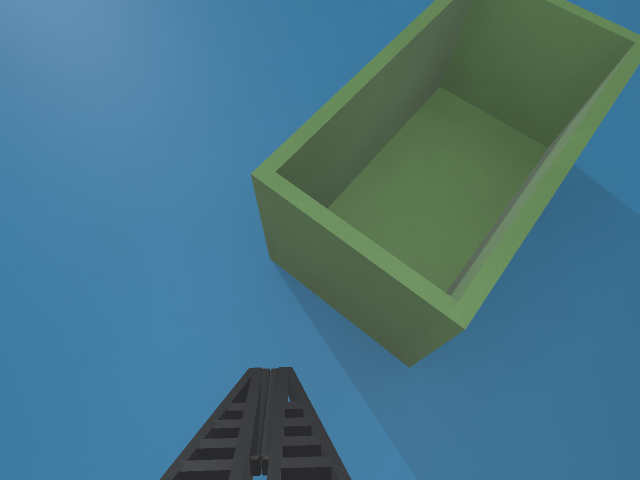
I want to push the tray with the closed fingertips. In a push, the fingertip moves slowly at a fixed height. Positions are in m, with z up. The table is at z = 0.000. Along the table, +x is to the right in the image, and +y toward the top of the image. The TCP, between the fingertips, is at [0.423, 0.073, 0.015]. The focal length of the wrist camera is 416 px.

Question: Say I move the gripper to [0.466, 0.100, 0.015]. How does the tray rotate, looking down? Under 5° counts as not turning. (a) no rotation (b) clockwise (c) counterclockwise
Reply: c

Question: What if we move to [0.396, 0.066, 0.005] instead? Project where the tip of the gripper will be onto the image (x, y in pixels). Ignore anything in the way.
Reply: [176, 409]

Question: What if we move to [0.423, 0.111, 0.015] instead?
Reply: [277, 246]

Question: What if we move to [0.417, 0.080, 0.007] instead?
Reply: [252, 356]

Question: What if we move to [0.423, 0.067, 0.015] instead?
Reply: [269, 400]

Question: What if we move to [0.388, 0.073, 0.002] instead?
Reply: [152, 382]
